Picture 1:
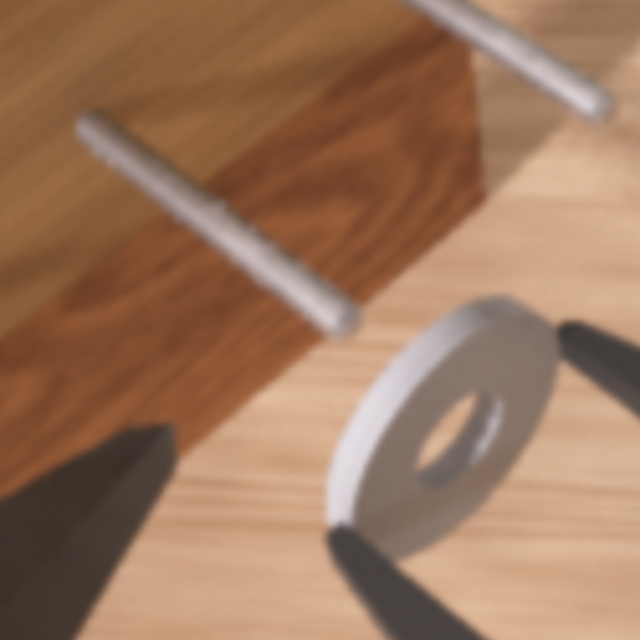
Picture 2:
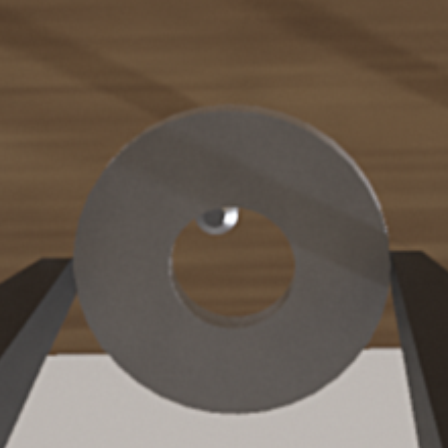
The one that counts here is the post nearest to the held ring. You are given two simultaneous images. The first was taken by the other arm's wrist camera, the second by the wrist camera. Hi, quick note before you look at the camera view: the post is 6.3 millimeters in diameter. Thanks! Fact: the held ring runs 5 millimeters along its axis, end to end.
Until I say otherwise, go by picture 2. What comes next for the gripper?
Move the held ring 4.0 mm left. Then slide it straight on.
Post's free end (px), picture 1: [354, 329]
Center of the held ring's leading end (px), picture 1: [434, 421]
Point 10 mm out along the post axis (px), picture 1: [402, 366]
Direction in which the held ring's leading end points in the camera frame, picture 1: [-0.74, -0.58, 0.35]
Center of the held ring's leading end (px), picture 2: [234, 258]
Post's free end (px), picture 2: [214, 216]
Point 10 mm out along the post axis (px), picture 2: [209, 234]
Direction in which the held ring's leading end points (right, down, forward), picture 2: [0.00, -0.34, 0.94]
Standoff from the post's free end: 20.5 mm
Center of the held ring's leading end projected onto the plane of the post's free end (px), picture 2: [241, 219]
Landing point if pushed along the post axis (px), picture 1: [334, 343]

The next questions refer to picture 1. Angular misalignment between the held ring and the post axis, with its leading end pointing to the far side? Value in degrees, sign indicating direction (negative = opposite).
0
